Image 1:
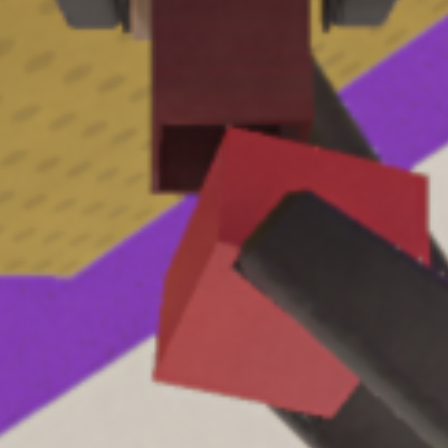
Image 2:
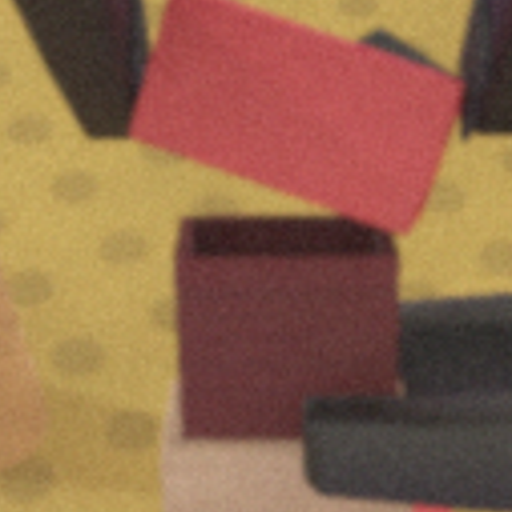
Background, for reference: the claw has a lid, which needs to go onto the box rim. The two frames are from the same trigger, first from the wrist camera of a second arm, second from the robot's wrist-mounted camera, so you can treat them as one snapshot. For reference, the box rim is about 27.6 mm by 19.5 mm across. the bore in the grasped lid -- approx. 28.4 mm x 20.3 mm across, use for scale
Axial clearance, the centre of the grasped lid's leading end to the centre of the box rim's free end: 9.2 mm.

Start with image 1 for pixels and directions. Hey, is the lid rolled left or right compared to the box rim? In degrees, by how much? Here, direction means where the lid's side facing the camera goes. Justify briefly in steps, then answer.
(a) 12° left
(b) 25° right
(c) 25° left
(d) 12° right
Across its leading end, its midline runs from (193, 206) to (378, 248)
Matched to the box rim, that would run from (190, 218) to (383, 237)
So it's rolled about 12° right
So: d
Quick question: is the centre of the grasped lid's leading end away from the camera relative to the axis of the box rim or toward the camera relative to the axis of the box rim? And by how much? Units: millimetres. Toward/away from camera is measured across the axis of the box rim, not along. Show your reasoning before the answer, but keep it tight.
Image 1: leading end at (287, 228), box rim at (225, 160)
Image 2: leading end at (285, 179), box rim at (285, 235)
Let g be the gap along the axis, d the offset away from image 1's camera, and s the offset to the right in image 1
s ≈ 7.8 mm
In image 1 it looks 8.8 mm out along the axis: 0.94 g + 0.35 d - 0.01 s = 8.8
In image 2 it looks 0.0 mm across the axis (right is positive): -0.99 d + 0.11 s = 0.0
Solving: g = 9.1 mm, d = 0.9 mm
So: 0.9 mm away
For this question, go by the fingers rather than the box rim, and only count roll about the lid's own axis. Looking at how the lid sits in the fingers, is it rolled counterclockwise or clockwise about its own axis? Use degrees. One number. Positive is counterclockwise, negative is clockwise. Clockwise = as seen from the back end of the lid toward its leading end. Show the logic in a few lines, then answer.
Across its leading end, its midline runs from (193, 206) to (378, 248)
Square in the fingers, that would run from (190, 217) to (383, 238)
So it's rolled about 10° clockwise
So: -10
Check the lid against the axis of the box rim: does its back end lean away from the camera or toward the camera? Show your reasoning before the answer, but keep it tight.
If it were straight, the lid would be seen about 72° from end-on
It's seen about 53° from end-on
Its back end leans 72 - 53 = 19° toward the camera, so its leading end points away from the camera
So: Toward
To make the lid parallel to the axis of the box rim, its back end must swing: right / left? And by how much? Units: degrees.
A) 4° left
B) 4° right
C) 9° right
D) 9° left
B
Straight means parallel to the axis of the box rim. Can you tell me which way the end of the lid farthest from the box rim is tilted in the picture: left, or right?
Left
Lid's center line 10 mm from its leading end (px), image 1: (283, 292)
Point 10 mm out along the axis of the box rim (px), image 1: (226, 233)
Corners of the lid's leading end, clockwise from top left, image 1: (229, 124), (429, 172), (335, 313), (163, 276)
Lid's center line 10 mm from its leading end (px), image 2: (311, 96)
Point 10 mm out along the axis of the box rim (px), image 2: (284, 156)
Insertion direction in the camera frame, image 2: [0.00, 0.88, 0.48]
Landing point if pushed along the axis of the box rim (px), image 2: (285, 253)
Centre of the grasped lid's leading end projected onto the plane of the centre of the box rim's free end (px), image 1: (285, 161)
